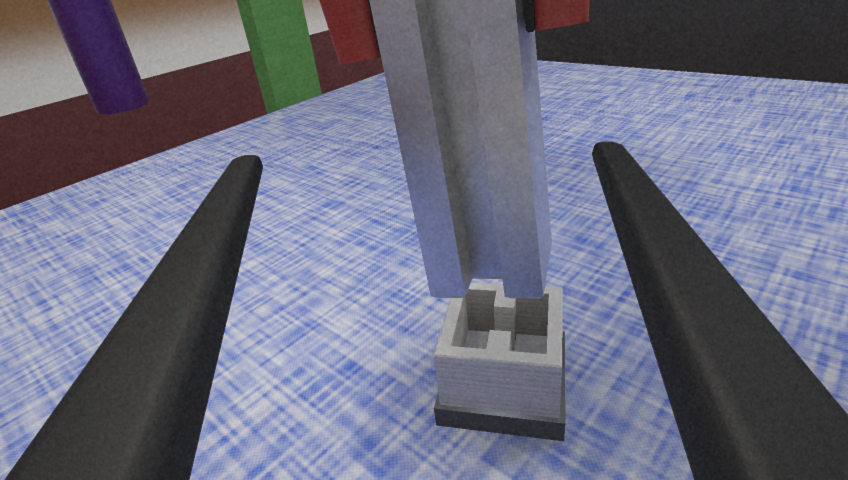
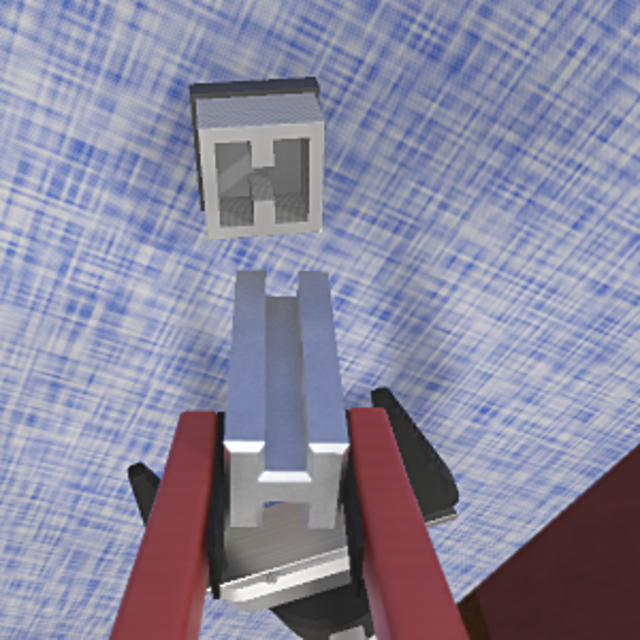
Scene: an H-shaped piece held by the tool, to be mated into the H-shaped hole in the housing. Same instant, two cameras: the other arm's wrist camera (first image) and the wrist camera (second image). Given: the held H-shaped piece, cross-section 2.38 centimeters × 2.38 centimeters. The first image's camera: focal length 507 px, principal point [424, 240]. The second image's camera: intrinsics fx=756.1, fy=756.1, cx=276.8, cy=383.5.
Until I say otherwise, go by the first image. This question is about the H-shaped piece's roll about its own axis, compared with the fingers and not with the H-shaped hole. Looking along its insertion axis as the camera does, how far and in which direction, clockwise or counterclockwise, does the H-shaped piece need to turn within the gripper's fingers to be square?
It needs to turn 3° counterclockwise in the fingers.
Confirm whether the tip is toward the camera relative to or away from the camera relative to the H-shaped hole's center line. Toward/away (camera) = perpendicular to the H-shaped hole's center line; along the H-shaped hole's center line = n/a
toward
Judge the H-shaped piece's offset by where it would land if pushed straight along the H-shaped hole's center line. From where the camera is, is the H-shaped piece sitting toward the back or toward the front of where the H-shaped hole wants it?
front
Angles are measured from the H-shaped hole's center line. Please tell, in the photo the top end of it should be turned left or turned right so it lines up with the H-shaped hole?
right
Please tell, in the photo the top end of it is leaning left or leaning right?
left
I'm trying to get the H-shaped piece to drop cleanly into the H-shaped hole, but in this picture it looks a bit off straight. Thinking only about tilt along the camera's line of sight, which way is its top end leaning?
Away from the camera
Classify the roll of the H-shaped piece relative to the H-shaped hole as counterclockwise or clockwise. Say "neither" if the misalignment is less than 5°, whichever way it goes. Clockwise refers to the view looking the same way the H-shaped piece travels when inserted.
neither
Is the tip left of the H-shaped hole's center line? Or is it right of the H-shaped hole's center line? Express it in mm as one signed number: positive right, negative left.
-1.4
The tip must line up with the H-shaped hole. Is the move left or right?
right
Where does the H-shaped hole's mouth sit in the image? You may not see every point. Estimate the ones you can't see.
[502, 318]
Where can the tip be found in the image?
[495, 272]
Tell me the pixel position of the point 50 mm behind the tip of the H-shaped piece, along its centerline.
[462, 41]
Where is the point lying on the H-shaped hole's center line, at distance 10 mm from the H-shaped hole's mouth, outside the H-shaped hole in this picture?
[501, 291]
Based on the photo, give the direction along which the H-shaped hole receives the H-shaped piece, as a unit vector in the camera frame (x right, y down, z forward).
[0.10, 0.85, 0.52]
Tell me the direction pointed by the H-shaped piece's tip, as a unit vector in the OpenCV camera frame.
[0.18, 0.89, 0.42]
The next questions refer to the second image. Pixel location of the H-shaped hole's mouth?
[263, 184]
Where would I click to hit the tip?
[280, 307]
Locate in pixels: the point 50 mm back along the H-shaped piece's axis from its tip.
[283, 429]
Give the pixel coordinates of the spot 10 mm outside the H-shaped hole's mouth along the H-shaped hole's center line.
[267, 202]
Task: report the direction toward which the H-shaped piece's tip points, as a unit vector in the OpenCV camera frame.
[-0.01, -0.61, 0.79]
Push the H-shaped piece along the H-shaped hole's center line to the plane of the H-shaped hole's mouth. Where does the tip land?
[268, 244]
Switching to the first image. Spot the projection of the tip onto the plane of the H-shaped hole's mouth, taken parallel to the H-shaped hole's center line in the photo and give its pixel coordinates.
[498, 369]
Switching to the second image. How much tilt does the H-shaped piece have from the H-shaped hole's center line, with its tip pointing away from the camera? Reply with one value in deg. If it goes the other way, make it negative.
6
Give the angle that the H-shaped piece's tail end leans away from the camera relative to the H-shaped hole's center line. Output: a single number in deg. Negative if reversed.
-6
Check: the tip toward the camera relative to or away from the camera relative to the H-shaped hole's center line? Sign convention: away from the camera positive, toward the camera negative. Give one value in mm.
19.9
